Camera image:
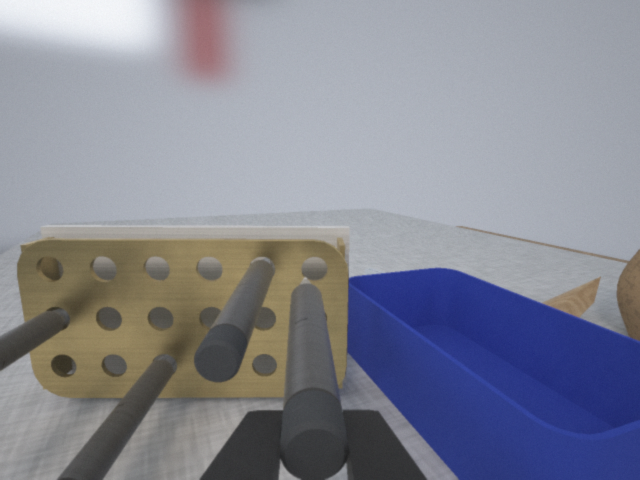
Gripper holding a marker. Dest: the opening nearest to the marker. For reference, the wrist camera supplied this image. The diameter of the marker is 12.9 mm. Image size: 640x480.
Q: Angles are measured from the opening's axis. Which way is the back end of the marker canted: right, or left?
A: It's canted right.
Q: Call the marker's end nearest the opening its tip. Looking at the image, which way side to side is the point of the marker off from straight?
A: Left
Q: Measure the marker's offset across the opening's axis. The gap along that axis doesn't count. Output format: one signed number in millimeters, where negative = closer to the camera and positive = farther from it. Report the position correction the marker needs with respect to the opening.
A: -1.6
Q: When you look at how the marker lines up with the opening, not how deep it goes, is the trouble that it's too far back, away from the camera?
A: Yes
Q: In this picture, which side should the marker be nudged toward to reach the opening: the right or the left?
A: It should be nudged toward the right.
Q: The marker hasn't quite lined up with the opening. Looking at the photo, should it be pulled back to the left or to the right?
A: It should be pulled back to the right.
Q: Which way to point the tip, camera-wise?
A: Toward the camera.
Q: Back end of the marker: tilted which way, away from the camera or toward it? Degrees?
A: Toward the camera, 2°
